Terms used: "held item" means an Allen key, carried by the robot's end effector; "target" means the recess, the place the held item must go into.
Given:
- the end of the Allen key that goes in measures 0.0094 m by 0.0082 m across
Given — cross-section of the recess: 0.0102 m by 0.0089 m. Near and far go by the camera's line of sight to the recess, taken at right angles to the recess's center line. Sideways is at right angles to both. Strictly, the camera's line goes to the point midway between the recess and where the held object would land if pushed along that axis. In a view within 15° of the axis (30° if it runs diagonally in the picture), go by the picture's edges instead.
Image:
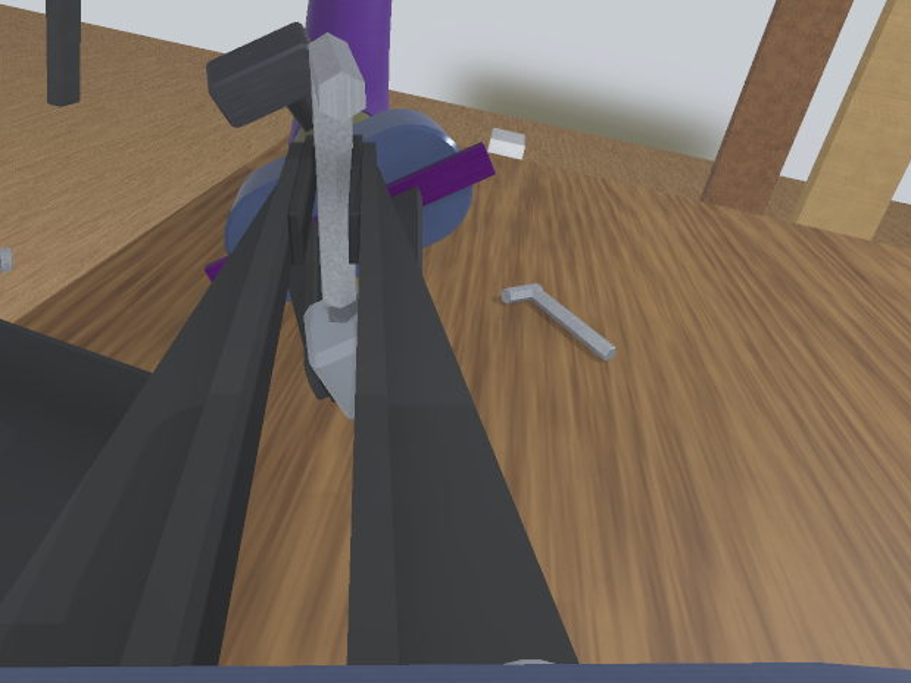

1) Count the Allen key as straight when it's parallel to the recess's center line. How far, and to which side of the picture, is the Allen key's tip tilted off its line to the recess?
22° to the left
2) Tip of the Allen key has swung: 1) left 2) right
1
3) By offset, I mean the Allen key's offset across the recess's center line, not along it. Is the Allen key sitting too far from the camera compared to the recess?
Yes
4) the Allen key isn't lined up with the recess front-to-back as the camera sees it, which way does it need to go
forward, toward the camera
